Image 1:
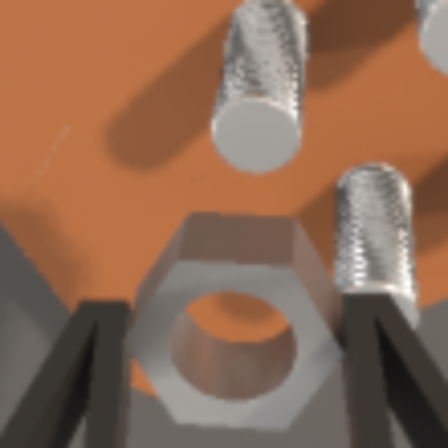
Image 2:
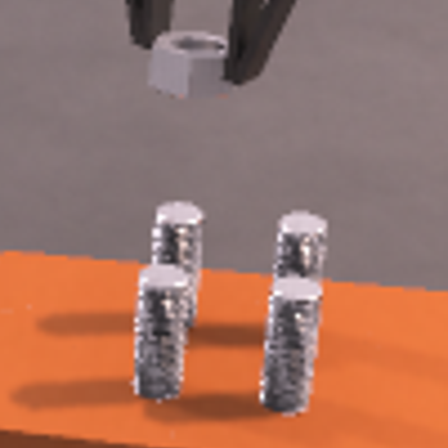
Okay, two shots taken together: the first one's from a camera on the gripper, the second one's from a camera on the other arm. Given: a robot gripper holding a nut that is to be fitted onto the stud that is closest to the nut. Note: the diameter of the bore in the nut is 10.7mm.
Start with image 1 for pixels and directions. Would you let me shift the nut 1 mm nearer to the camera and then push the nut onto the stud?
Not yet. That move goes the wrong way. Tilt the nut's tail end 5.8° further from the camera, pivoting on its leading end. Shift the nut 1 mm further from the camera. Then slide it straight on.
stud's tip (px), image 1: (255, 137)
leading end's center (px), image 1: (241, 291)
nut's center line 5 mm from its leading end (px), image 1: (236, 323)
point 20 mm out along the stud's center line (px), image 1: (241, 248)
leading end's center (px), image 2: (191, 86)
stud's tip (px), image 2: (179, 212)
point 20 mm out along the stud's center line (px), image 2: (185, 121)
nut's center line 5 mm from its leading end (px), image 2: (194, 62)
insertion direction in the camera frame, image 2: [0.00, 0.85, 0.52]
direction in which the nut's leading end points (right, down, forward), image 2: [-0.06, 0.89, 0.45]
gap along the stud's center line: 27 mm
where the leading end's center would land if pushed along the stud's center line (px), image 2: (183, 211)
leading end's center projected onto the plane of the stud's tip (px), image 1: (260, 131)
